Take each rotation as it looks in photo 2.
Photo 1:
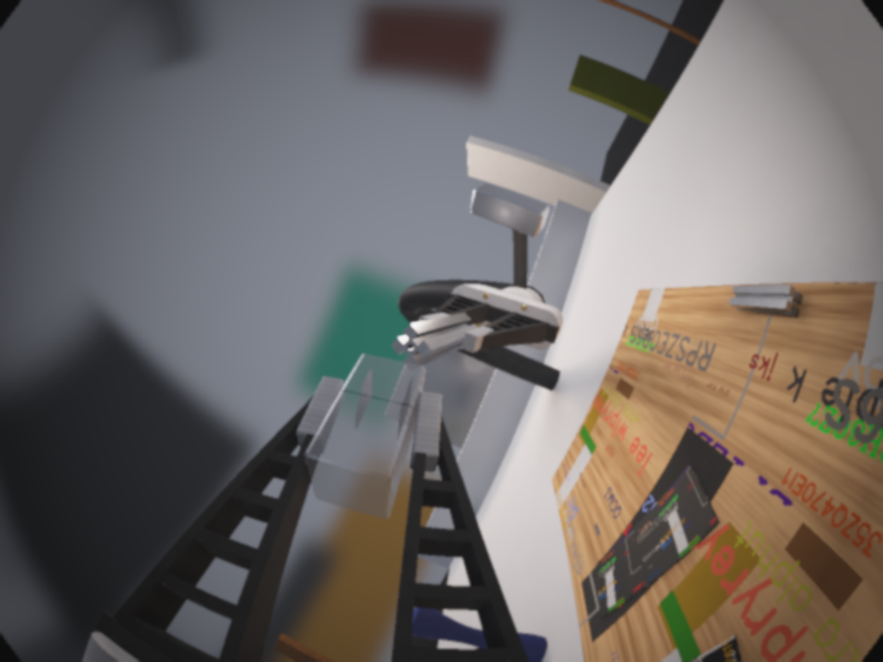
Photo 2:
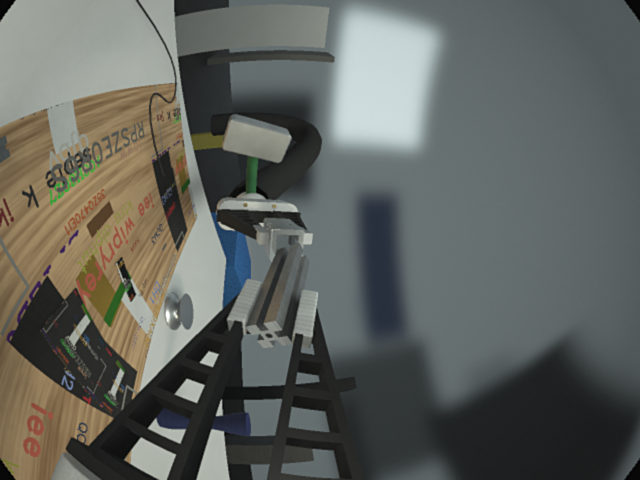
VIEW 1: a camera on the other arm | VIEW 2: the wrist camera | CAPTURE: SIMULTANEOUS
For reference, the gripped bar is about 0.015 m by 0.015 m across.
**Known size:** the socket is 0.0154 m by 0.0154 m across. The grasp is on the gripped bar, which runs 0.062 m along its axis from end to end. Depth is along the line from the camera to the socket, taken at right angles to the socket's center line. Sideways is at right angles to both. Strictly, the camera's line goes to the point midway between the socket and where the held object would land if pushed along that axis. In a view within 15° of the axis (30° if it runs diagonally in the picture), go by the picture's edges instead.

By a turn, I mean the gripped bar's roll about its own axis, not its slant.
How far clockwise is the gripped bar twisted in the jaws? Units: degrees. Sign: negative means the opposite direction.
-31
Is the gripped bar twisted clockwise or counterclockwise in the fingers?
Counterclockwise
